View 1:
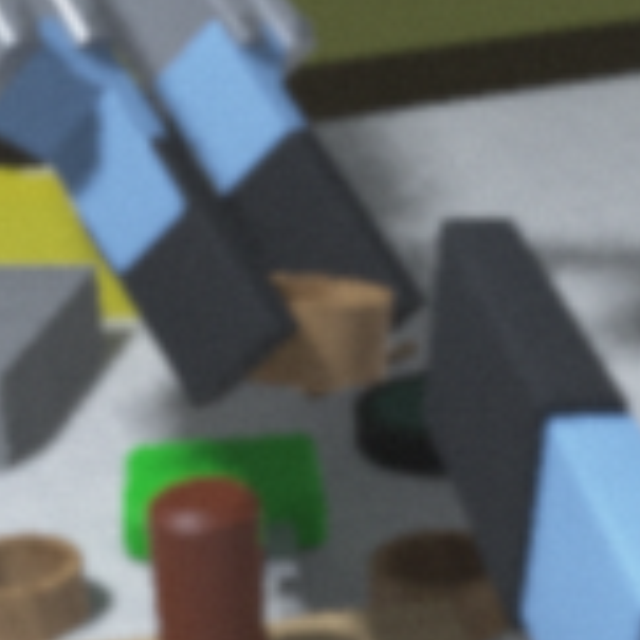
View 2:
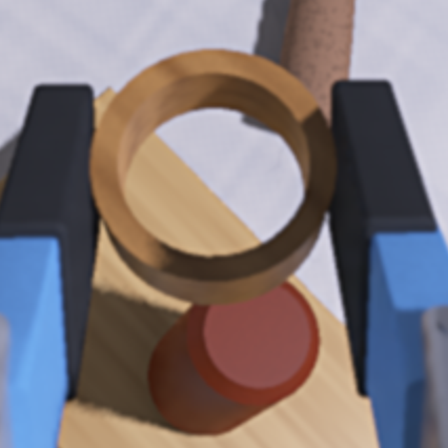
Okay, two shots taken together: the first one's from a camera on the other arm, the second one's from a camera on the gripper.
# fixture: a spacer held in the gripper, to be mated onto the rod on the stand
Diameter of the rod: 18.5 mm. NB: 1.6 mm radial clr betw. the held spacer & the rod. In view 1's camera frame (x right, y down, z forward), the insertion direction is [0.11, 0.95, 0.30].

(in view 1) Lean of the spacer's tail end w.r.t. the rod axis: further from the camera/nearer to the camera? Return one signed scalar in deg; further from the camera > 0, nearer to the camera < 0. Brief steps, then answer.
If it were straight, the spacer would be seen about 69° from end-on
It's seen about 78° from end-on
Its tail end leans 78 - 69 = 9° further from the camera, so its leading end points nearer to the camera
Final answer: +9

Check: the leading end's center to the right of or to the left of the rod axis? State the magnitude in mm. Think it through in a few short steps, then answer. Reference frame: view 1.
Leading end at (296, 369), rod at (201, 494)
Gap along the axis ≈ 20.2 mm
Pushed straight on, it lands at (303, 487)
Its miss has a component of 102.5 px to the right
Scale that way ≈ 6.3 px/mm
Offset = 102.5 / 6.3 = 16.3 mm
Final answer: 16.3 mm right

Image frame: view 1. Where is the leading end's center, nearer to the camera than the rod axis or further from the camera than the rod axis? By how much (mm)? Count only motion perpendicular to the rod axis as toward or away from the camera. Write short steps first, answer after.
View 1: leading end at (296, 369), rod at (201, 494)
View 2: leading end at (213, 193), rod at (257, 333)
Let g be the gap along the axis, d the offset away from view 1's camera, and s the offset to the right in view 1
s ≈ 16.3 mm
In view 1 it looks 18.0 mm out along the axis: 0.91 g + 0.42 d - 0.01 s = 18.0
In view 2 it looks 6.7 mm out along the axis: 0.3 g - 0.95 d + 0.02 s = 6.7
Solving: g = 20.1 mm, d = -0.4 mm
Final answer: 0.4 mm nearer

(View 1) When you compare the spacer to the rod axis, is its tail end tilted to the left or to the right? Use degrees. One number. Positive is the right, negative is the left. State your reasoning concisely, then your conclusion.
Leading end at (296, 369)
10 mm back along its center line: (300, 305)
If it were straight, that would be at (292, 308)
The difference has a component of 8.2 px to the right
At about 6.51 px/mm, that's 8.2 / 6.51 = 1.3 mm
Its tail end leans asin(1.3 / 10) = 7° that way, so its leading end points to the left
Final answer: +7

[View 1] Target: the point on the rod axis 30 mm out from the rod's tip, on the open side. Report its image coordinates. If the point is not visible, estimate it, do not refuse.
(186, 316)

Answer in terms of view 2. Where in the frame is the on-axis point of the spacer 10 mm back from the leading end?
(213, 168)

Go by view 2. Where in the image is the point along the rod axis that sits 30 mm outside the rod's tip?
(318, 282)

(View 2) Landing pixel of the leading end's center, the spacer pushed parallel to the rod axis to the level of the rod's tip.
(183, 236)

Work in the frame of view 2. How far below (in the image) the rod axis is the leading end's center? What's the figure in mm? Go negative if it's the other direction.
-12.8

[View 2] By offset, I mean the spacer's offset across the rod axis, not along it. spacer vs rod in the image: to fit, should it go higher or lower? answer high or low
low
